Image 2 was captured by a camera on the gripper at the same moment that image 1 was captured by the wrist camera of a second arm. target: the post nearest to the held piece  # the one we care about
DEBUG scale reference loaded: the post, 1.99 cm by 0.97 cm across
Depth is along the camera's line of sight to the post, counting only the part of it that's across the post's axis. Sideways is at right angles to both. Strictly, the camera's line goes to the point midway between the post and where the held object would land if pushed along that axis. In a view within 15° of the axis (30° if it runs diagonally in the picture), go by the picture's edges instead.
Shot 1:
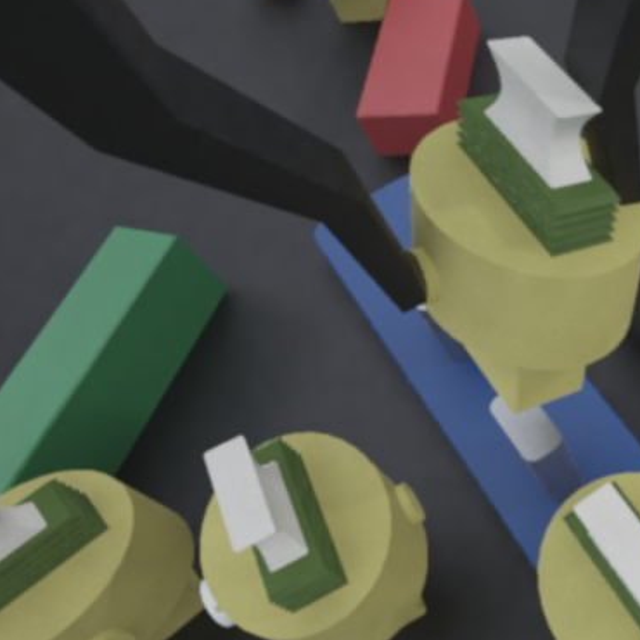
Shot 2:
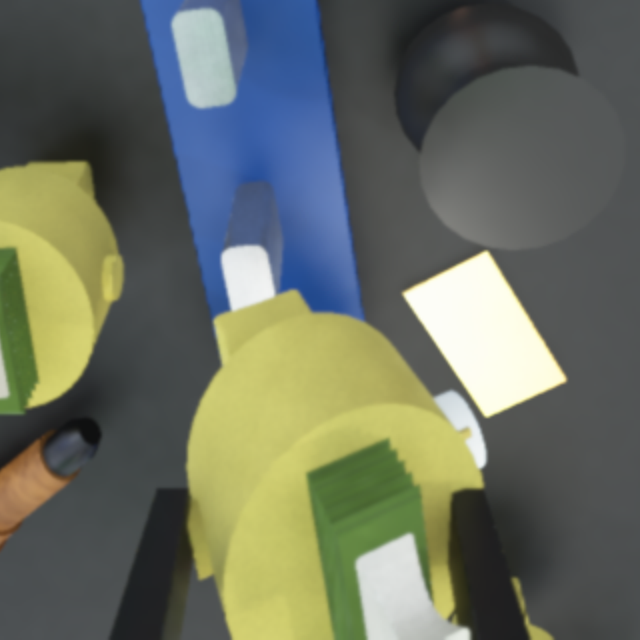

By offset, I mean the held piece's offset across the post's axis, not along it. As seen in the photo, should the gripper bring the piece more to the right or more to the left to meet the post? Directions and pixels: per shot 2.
It should bring it more to the left.

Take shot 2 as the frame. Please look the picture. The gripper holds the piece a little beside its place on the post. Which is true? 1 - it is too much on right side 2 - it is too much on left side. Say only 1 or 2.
1

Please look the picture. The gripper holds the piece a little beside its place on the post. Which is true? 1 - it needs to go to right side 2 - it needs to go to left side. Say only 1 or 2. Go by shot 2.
2

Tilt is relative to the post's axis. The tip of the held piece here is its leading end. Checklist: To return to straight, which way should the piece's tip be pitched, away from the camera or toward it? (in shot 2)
The tip should be pitched 7° toward the camera.

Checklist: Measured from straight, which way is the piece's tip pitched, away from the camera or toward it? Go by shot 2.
The tip is pitched 7° away from the camera.

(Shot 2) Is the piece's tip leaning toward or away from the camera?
It's leaning away from the camera.

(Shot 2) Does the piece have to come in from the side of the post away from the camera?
No

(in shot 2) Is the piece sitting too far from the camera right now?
No

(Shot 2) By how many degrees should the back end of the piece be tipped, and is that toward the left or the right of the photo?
21°, toward the left.

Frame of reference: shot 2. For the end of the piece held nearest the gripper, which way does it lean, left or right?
right

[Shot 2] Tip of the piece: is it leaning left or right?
Left.

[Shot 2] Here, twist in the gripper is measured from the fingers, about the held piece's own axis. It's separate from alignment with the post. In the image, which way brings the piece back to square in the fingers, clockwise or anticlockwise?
clockwise
